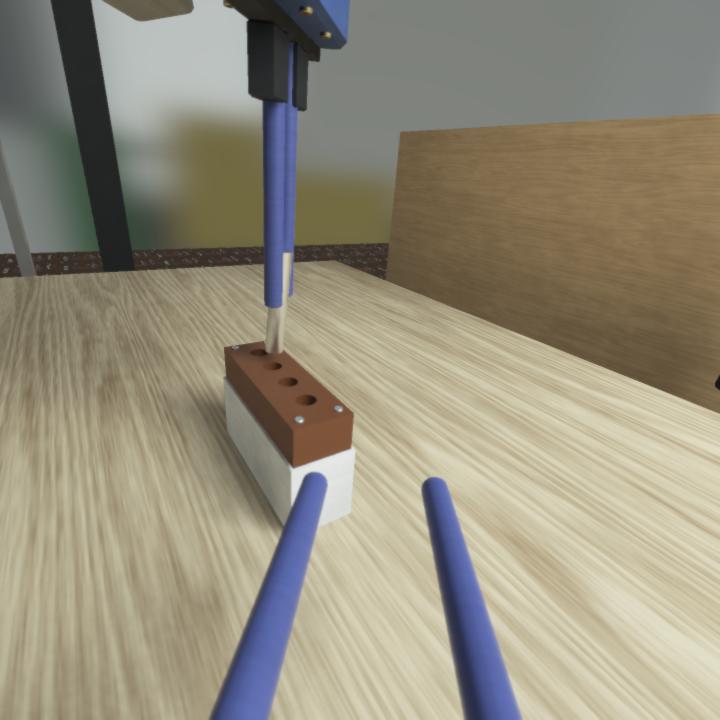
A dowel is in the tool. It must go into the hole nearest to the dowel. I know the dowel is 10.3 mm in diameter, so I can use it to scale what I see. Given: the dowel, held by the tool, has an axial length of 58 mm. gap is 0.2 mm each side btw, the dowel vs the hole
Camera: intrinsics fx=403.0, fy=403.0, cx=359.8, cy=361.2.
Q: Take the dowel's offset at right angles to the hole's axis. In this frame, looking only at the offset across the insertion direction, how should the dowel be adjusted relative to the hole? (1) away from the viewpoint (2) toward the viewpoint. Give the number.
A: 2

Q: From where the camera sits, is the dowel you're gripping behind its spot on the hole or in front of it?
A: Behind

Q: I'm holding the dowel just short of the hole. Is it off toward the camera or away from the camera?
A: It's off away from the camera.

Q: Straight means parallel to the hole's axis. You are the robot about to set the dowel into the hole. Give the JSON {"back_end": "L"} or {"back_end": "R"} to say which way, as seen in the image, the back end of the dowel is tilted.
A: {"back_end": "R"}

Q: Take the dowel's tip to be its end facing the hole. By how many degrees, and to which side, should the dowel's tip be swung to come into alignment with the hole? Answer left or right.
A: 6 degrees, right

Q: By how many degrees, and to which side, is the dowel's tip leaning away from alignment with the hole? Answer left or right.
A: 6 degrees, left
